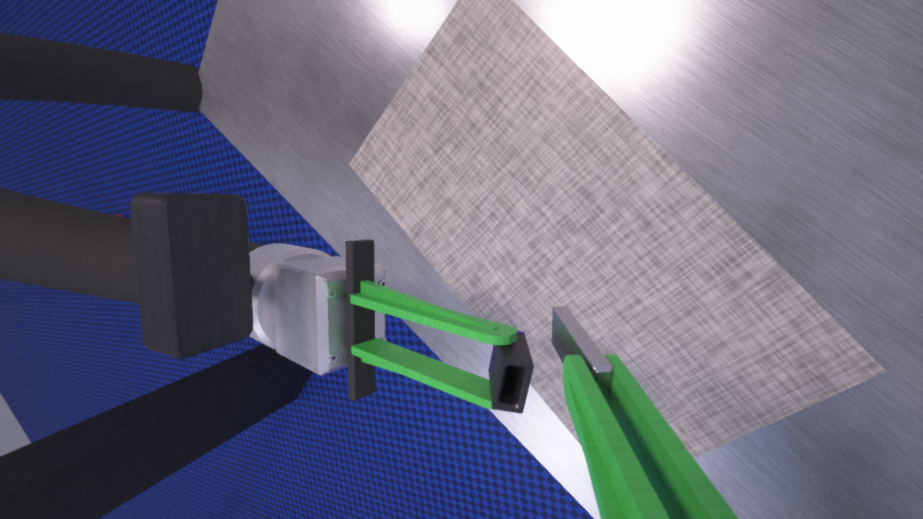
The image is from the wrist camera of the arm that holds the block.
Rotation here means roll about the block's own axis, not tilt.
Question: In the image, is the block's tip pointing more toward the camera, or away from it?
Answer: Away
